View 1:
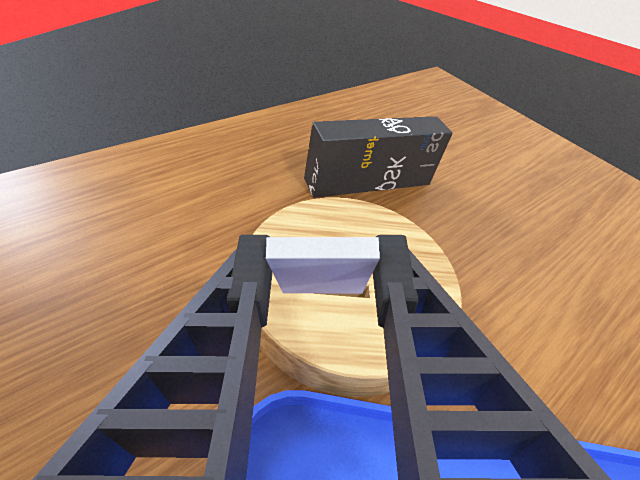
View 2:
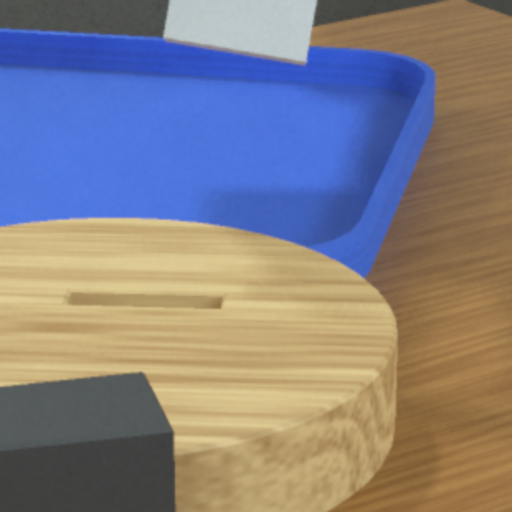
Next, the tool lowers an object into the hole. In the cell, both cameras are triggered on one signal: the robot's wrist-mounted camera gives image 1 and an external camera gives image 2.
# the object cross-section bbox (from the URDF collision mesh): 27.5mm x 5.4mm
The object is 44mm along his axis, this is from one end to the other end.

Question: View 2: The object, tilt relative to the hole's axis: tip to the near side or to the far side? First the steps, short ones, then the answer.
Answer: If it were straight, the object would be seen about 74° from end-on
It's seen about 97° from end-on
Its top leans 97 - 74 = 23° to the far side, so its tip points to the near side
Final answer: Near side
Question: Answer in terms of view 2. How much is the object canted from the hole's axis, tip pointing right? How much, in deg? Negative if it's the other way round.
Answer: -11
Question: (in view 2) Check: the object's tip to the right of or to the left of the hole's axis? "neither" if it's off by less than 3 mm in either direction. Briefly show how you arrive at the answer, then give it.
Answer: Tip at x=234, y=51, hole at x=144, y=298
Gap along the axis ≈ 39.6 mm
Pushed straight in, it lands at x=235, y=245
Its miss has a component of 91.6 px right
Scale that way ≈ 5.14 px/mm
Offset = 91.6 / 5.14 = 17.8 mm
Final answer: Right
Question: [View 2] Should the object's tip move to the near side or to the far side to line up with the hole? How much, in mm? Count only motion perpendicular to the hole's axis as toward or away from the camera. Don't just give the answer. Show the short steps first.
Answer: View 2: tip at x=234, y=51, hole at x=144, y=298
View 1: tip at x=322, y=286, hole at x=339, y=288
Let g be the gap along the axis, d the offset away from view 2's camera, and s the offset to the right in view 2
s ≈ 17.8 mm
In view 2 it looks 46.7 mm out along the axis: 0.92 g + 0.38 d - 0.01 s = 46.7
In view 1 it looks -1.0 mm out along the axis: 0.61 g - 0.73 d - 0.31 s = -1.0
Solving: g = 39.8 mm, d = 27.1 mm
Final answer: Near side, 27.1 mm
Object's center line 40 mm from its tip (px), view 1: x=322, y=252
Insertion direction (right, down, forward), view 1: [-0.15, 0.67, 0.72]
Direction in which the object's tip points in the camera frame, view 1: [0.01, 0.32, 0.95]
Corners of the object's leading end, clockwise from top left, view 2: x=163, y=37, x=305, y=62, x=305, y=65, x=165, y=41
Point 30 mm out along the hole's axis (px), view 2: x=141, y=146
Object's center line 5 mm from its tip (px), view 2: x=239, y=25
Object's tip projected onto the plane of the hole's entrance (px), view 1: x=308, y=341
